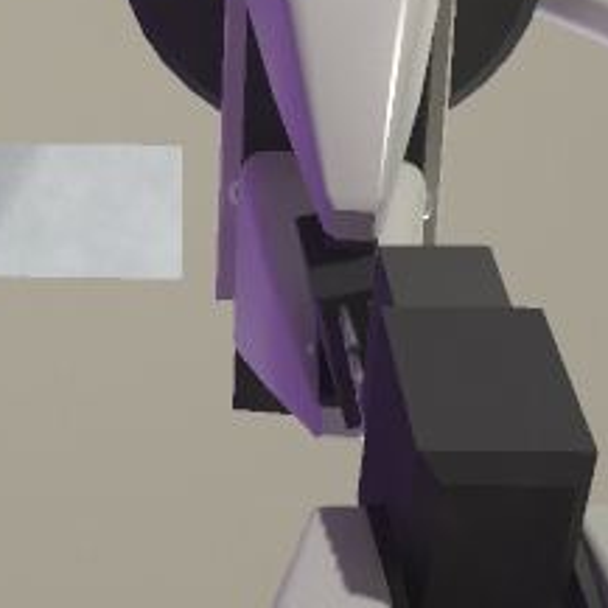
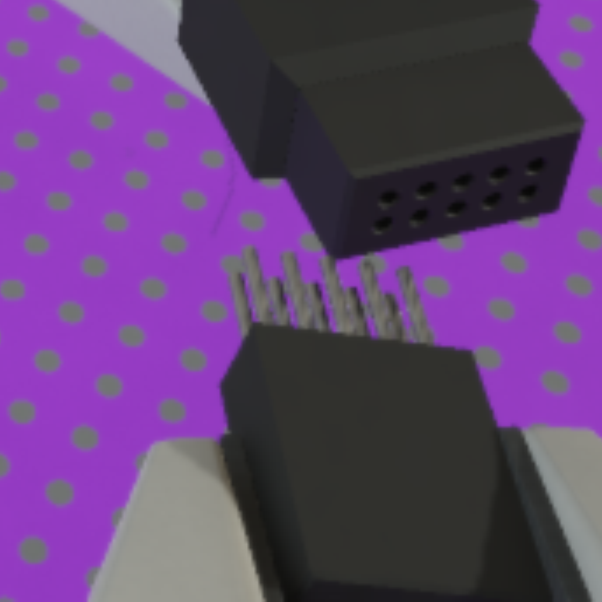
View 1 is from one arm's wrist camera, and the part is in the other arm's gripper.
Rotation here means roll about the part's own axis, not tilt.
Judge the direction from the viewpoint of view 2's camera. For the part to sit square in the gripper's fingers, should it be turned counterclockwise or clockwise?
counterclockwise
